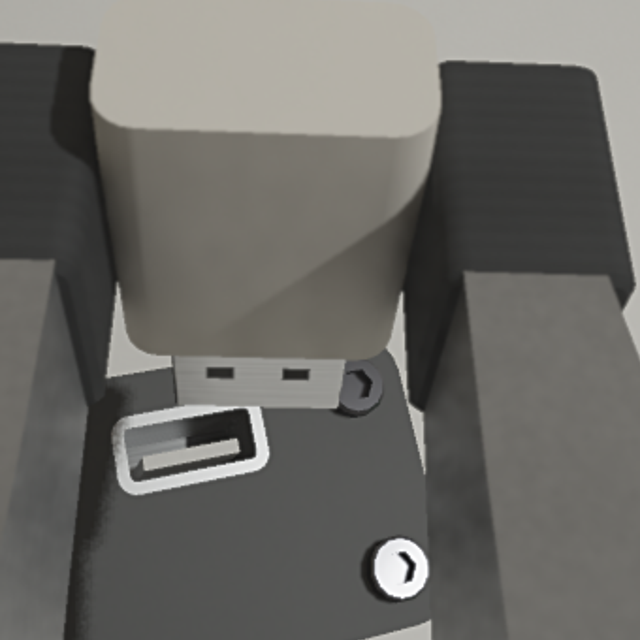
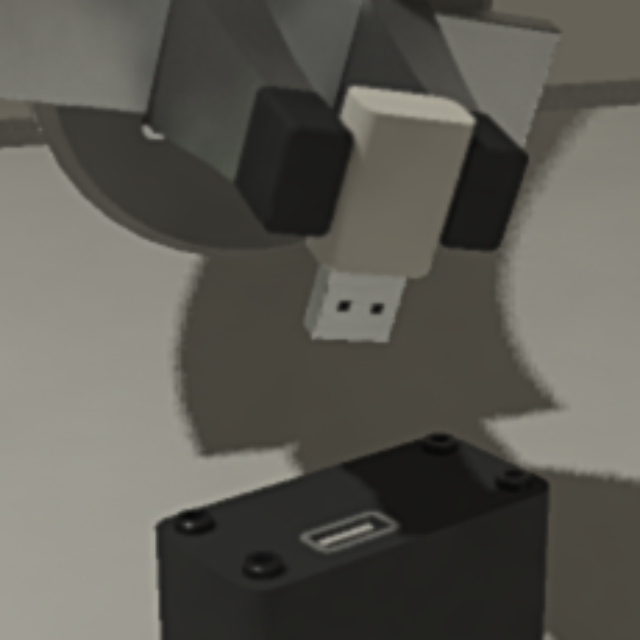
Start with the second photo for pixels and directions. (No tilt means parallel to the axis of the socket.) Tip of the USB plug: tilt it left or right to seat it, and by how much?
Right by 15°

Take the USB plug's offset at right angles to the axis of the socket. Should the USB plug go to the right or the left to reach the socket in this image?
The right

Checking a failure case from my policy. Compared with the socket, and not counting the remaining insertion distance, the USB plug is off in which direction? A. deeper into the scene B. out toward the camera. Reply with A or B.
A

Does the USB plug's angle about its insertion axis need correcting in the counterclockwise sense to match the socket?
Yes.

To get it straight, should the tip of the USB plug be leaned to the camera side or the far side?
Lean it 7° to the camera side.

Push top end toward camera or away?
away
